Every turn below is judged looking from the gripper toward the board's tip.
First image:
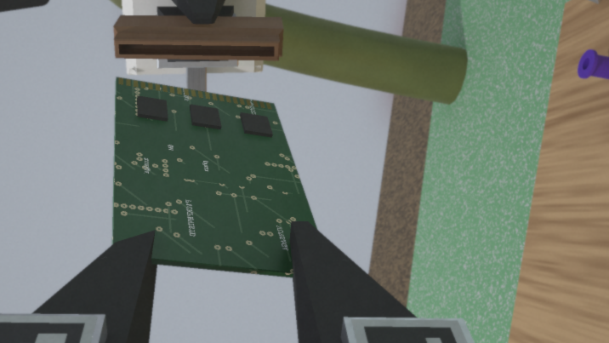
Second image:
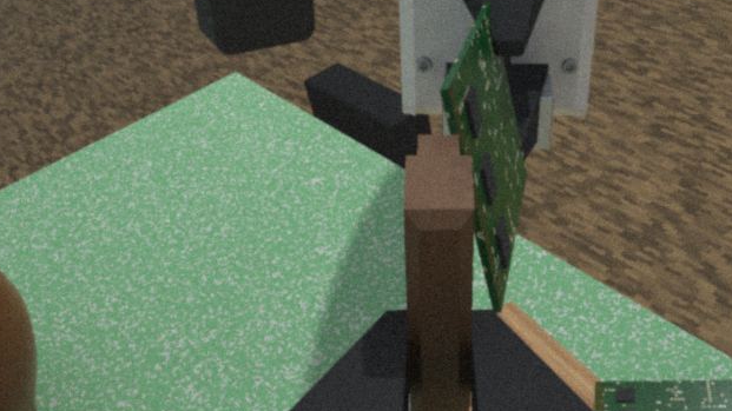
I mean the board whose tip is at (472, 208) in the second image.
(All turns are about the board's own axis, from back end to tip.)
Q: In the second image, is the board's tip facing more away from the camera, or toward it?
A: toward

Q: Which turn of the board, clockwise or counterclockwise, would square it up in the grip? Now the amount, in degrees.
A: counterclockwise, 14 deg
